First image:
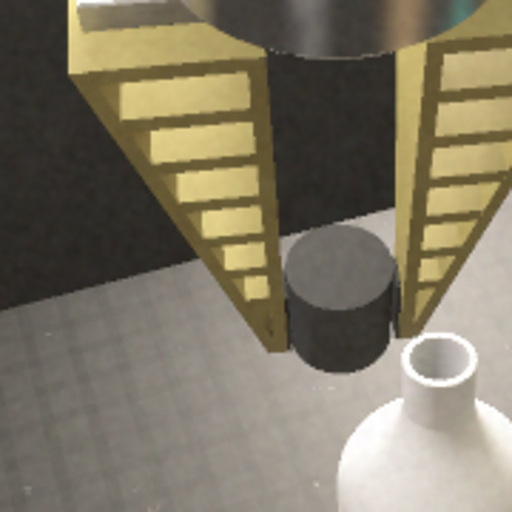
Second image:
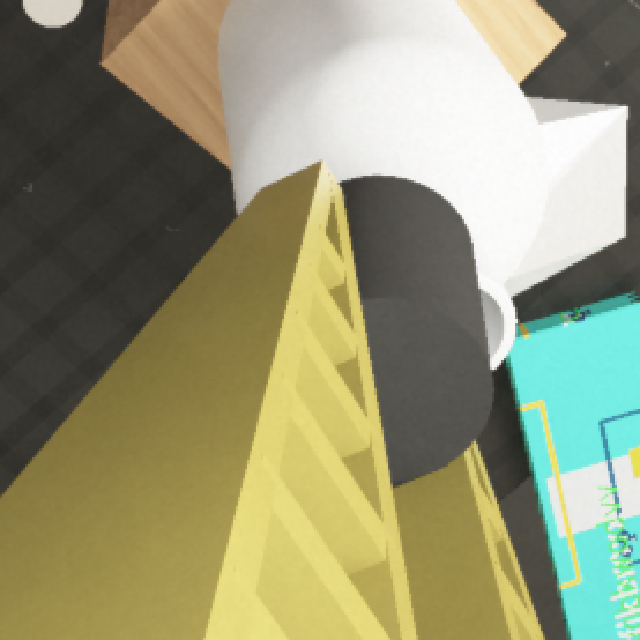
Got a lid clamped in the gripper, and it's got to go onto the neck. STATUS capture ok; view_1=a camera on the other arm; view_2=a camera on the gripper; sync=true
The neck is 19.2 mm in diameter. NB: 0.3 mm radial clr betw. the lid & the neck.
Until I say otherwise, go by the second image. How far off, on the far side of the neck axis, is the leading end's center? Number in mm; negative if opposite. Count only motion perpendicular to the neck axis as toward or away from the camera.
-24
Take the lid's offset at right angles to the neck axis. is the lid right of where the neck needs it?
no
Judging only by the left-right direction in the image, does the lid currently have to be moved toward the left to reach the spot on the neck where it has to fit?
No
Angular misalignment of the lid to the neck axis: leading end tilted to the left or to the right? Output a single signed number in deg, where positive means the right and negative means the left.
10
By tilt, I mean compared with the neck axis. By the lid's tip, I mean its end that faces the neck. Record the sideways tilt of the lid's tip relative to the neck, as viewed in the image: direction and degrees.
Right, 10°
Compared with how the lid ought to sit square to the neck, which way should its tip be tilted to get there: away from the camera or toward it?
Away from the camera
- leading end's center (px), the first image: (340, 332)
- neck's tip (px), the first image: (439, 358)
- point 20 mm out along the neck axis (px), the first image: (440, 302)
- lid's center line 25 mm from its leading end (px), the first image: (339, 269)
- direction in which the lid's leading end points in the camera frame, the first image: [-0.01, 0.58, 0.81]
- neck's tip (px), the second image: (452, 331)
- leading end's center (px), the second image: (378, 257)
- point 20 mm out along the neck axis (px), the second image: (485, 413)
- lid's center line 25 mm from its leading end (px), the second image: (381, 386)
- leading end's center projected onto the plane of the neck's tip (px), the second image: (360, 203)
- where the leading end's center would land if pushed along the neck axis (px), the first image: (343, 375)
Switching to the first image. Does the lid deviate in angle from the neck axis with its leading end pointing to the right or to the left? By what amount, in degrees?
left, 2°
